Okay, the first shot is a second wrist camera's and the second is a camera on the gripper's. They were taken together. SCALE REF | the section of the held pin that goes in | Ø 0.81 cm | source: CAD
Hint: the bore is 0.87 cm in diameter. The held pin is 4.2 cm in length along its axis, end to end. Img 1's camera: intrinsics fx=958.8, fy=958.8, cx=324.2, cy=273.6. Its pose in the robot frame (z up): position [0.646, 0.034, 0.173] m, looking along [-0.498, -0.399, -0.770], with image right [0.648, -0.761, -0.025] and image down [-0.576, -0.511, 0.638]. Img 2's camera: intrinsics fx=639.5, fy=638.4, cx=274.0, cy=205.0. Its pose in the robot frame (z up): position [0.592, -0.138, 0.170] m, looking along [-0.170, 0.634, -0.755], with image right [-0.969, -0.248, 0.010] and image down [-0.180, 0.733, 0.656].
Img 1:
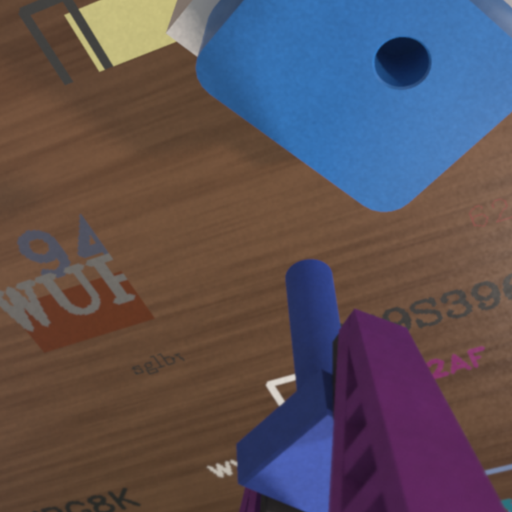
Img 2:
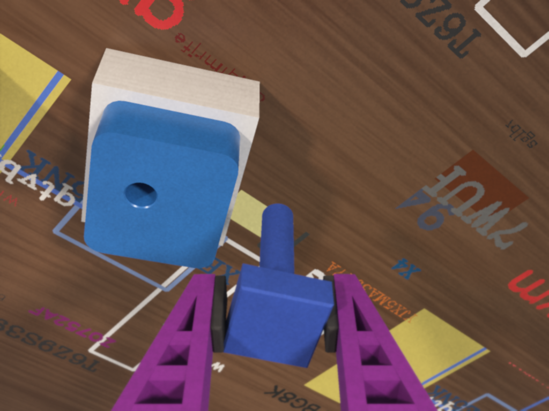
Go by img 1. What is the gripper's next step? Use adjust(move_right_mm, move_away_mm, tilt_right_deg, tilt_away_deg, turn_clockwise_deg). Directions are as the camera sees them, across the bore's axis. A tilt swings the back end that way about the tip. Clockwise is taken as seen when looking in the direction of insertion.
adjust(15.2, -34.4, -7, -2, 0)
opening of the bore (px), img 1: [401, 63]
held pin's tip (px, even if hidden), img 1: [308, 274]
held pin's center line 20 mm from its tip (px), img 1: [319, 359]
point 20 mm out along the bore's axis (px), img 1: [407, 129]
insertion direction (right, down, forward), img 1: [0.02, -0.64, 0.77]
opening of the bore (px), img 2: [140, 195]
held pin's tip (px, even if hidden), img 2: [277, 215]
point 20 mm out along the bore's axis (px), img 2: [129, 246]
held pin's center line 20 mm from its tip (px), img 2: [276, 263]
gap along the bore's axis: 11 mm
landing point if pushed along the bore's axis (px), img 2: [277, 189]
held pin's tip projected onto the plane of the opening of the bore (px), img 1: [310, 236]
